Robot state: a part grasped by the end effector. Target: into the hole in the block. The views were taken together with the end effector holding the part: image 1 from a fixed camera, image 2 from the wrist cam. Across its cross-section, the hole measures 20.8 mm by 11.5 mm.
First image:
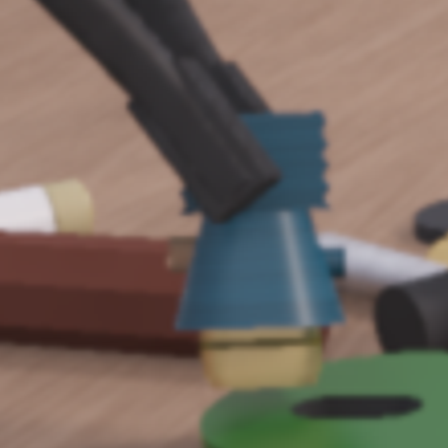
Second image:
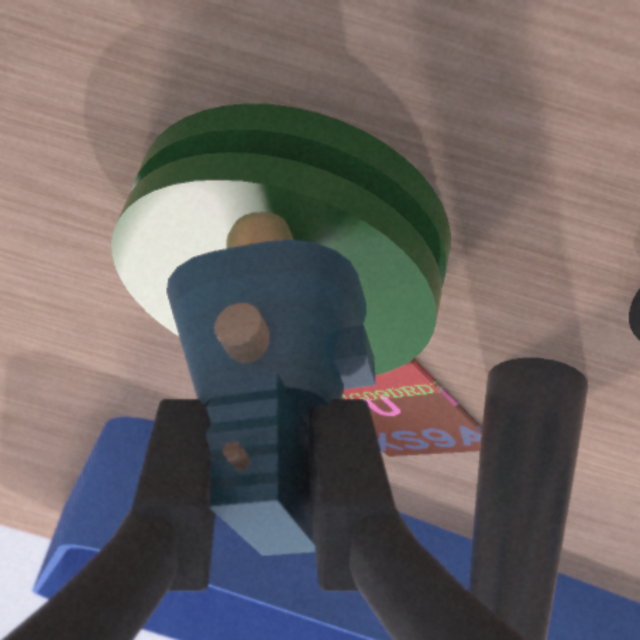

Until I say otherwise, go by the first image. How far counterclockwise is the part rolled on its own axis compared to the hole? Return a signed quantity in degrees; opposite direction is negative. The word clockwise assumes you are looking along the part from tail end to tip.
15

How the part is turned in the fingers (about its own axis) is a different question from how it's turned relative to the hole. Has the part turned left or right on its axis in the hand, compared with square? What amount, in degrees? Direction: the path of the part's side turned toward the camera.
16° right

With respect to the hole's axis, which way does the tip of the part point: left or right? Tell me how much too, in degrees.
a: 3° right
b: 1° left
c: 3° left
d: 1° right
c

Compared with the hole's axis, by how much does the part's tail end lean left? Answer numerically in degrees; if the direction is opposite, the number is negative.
-3

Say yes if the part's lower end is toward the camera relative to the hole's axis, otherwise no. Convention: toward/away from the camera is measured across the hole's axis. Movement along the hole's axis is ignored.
No

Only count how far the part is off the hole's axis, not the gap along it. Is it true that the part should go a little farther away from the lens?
No

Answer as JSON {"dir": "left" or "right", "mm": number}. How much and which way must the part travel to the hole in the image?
{"dir": "right", "mm": 14}

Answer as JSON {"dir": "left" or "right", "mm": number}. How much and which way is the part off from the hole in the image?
{"dir": "left", "mm": 14}

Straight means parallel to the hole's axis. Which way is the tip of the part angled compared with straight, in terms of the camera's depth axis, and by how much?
Toward the camera, 14°

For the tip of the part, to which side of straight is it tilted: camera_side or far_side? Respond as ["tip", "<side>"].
["tip", "camera_side"]
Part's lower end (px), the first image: x=263, y=386
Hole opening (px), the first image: x=357, y=406
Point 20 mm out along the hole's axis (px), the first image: x=345, y=280
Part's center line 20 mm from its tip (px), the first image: x=257, y=255
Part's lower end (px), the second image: x=268, y=248
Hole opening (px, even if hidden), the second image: x=272, y=287
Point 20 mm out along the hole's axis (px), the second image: x=239, y=395
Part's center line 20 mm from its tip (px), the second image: x=268, y=372
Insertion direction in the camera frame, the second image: [0.25, -0.88, 0.40]
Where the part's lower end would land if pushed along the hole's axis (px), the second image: x=274, y=230
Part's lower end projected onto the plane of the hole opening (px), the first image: x=265, y=406

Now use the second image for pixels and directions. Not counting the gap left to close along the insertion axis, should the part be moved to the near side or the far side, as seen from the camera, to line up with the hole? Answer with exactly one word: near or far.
far

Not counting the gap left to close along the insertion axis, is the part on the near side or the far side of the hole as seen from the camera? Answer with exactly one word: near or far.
near

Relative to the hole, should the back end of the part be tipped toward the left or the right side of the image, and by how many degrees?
Toward the left side, 14 degrees

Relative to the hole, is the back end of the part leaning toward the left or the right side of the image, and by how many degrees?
Toward the right side, 14 degrees
